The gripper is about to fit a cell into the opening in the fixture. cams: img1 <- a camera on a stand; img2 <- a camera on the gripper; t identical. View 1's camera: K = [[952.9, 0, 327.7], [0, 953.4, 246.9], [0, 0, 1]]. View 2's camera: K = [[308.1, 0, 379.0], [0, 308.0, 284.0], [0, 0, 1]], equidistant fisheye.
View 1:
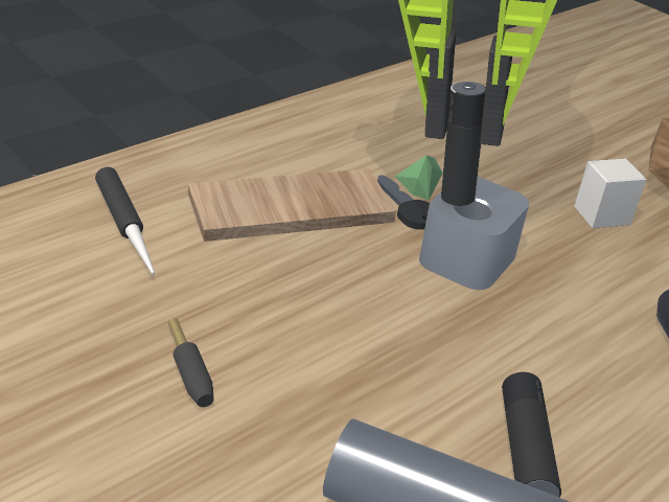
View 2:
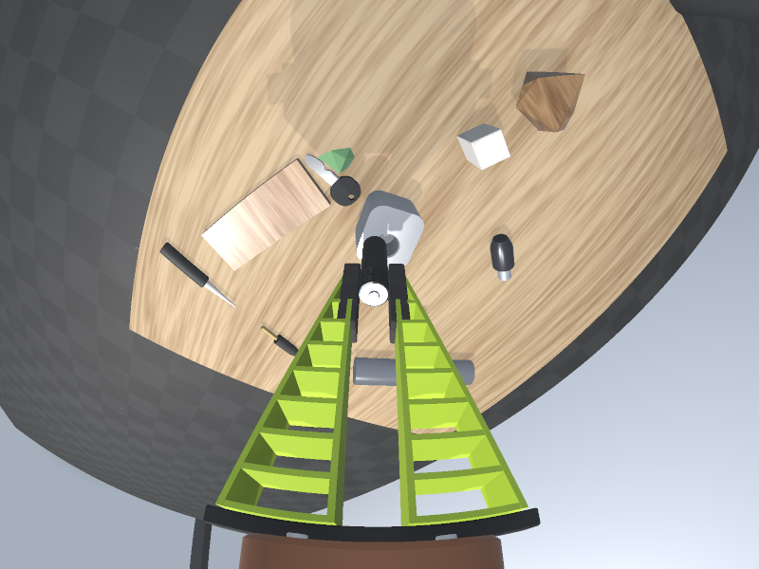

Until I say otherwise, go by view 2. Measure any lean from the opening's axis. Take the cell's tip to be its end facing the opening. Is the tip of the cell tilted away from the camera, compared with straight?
Yes

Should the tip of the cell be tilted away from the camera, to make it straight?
No

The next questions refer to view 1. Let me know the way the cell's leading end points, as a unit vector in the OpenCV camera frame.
[-0.01, 0.84, 0.55]

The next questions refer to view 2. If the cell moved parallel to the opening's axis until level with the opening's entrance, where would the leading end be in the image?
[374, 244]

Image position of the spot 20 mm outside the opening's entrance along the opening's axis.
[390, 263]

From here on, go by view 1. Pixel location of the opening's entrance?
[473, 208]

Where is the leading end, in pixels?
[457, 197]

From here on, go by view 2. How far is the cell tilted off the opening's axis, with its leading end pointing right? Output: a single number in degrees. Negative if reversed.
+5

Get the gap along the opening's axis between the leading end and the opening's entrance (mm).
3 mm

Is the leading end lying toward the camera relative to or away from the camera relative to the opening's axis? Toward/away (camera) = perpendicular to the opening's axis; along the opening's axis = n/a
toward

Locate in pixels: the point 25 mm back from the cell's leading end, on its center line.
[374, 267]

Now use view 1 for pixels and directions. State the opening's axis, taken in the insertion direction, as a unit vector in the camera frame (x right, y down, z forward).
[-0.09, 0.80, 0.59]

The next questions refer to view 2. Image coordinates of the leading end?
[374, 246]

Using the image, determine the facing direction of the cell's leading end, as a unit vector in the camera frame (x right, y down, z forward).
[-0.01, -0.55, 0.83]

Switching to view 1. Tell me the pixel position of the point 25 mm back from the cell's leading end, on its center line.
[463, 144]

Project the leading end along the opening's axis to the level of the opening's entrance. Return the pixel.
[456, 202]

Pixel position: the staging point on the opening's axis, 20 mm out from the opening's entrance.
[482, 168]

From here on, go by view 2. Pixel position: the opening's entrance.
[386, 246]

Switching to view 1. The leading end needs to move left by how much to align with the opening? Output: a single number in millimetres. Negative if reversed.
-7

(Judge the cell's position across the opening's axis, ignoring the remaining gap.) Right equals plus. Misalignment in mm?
-7 mm
